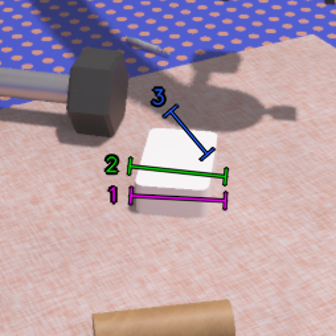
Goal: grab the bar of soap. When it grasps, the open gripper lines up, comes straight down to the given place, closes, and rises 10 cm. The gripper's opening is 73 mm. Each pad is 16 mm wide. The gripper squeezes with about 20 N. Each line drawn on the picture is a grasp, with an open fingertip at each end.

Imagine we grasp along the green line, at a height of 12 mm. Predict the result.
It's held firmly, and lifts cleanly.
